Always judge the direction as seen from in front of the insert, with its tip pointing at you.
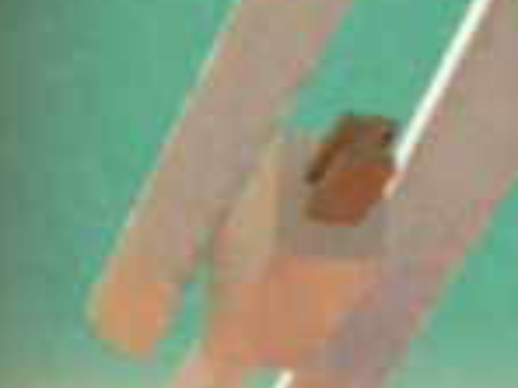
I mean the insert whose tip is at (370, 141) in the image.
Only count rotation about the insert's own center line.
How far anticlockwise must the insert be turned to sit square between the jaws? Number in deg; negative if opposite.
-25
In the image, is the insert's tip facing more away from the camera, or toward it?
toward
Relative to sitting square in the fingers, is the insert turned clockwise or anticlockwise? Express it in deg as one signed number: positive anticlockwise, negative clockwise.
25
